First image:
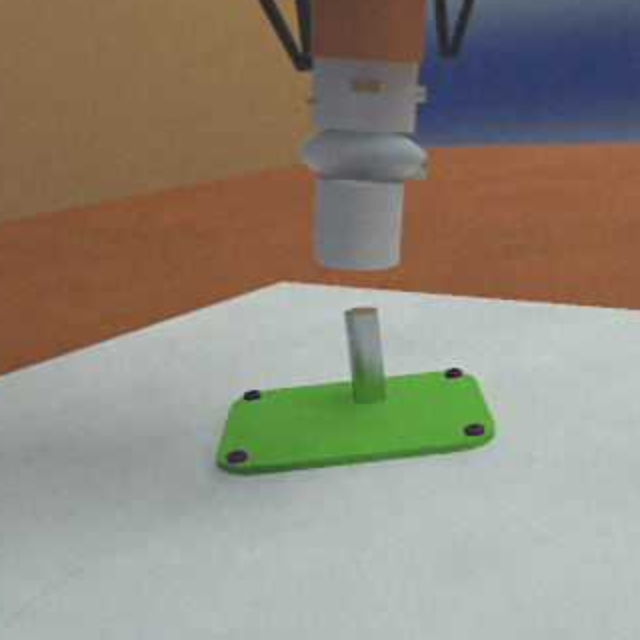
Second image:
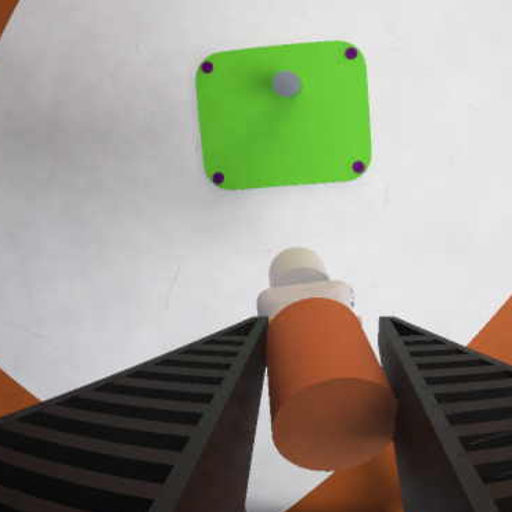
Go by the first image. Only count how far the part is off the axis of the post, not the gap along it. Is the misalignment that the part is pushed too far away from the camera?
No

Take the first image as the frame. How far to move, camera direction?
55.8 mm away from the camera.

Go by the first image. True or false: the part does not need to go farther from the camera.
False

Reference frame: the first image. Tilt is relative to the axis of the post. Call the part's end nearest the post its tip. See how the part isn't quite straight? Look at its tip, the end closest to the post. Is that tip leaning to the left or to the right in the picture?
Left

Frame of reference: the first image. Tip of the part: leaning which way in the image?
Left
